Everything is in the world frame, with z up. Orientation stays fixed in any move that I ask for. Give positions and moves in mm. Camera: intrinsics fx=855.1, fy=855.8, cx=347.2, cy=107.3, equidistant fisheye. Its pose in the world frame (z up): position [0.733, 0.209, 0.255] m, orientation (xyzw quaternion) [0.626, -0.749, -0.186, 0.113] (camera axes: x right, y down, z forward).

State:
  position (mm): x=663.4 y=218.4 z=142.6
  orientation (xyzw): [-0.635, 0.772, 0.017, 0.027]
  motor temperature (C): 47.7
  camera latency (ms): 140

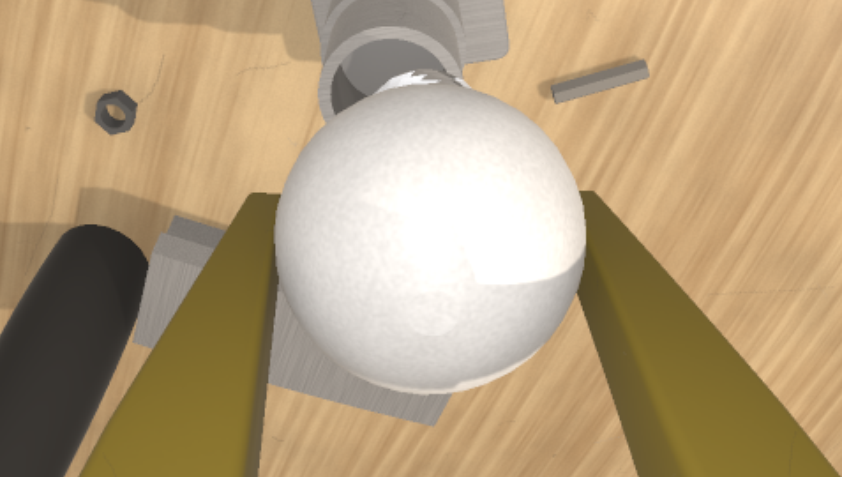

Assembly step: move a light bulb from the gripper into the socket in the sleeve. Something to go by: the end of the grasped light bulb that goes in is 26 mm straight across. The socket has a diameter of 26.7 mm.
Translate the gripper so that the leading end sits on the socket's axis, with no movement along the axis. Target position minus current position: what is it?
x=0.7 y=7.1 z=0.0
